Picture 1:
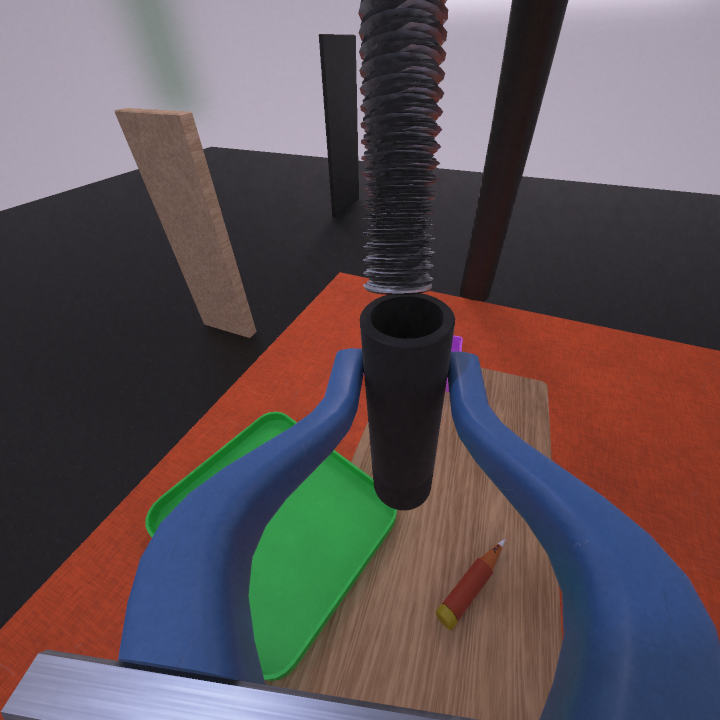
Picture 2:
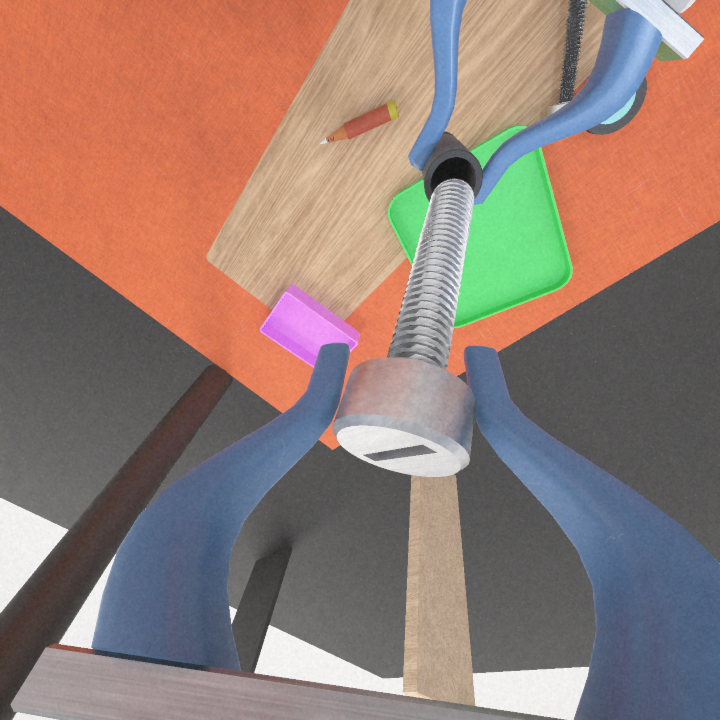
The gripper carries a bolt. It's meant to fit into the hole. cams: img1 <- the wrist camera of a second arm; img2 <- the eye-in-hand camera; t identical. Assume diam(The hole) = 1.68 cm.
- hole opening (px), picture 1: (406, 315)
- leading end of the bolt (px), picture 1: (397, 289)
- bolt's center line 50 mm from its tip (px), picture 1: (403, 3)
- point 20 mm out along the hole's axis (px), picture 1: (409, 228)
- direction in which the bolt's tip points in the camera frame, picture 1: [0.02, 0.93, 0.36]
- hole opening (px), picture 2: (453, 182)
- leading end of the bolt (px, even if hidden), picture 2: (452, 198)
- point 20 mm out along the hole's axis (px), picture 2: (458, 194)
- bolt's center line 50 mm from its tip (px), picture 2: (432, 291)
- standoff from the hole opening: 4.7 mm
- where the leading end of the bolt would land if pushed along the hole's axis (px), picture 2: (451, 195)
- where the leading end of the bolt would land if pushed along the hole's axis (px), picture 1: (397, 306)
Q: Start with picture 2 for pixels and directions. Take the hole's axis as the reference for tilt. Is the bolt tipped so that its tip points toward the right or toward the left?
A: Its tip points toward the right.
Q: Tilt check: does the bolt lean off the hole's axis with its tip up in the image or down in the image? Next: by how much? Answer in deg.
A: up, 17.9 degrees
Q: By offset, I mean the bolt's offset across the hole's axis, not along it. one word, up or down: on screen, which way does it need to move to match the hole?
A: up
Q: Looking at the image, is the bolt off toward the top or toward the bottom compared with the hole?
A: It's off toward the bottom of the image.
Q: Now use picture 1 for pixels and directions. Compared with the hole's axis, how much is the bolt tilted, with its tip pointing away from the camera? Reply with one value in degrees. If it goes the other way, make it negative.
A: -20.3
